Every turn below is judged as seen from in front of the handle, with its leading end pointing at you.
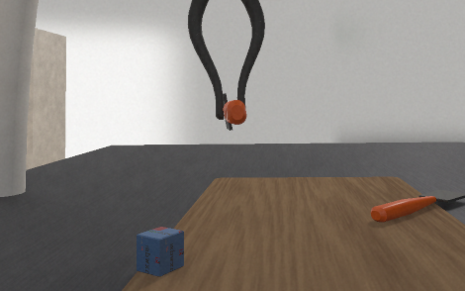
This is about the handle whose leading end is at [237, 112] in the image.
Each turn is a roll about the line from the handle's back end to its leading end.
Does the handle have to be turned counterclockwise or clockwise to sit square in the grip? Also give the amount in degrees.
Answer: clockwise, 10°

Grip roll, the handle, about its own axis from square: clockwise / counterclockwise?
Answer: counterclockwise
